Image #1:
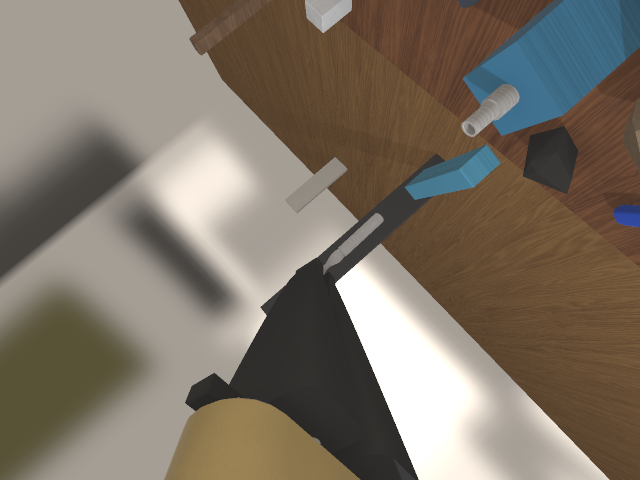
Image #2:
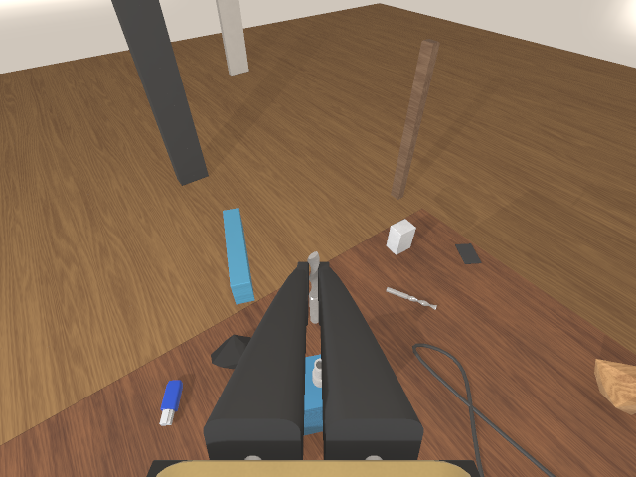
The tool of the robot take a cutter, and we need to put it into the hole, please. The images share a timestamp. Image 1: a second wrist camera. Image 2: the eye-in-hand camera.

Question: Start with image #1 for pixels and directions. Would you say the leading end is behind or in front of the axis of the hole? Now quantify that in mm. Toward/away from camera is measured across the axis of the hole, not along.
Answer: 1 mm behind
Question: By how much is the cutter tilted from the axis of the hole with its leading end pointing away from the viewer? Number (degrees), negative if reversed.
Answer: +2
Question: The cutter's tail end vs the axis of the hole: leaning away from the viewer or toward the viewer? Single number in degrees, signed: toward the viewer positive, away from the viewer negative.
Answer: +2
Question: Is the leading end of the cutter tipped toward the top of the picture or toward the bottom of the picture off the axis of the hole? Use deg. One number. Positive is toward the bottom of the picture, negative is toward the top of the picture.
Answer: -1
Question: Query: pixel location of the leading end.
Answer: (380, 216)
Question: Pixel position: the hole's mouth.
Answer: (469, 129)
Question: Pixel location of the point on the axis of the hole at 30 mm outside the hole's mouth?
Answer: (435, 158)
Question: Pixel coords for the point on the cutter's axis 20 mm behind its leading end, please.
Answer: (357, 237)
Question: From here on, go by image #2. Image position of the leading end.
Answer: (315, 319)
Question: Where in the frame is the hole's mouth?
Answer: (320, 364)
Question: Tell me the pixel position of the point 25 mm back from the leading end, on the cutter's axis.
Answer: (314, 301)
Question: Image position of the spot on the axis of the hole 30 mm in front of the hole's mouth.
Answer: (321, 349)
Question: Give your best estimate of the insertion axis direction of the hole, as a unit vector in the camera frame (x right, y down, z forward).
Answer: [0.01, 0.69, 0.72]
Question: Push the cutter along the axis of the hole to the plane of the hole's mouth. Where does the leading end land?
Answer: (315, 365)
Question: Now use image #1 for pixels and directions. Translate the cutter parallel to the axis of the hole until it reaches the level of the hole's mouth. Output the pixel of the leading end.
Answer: (473, 135)
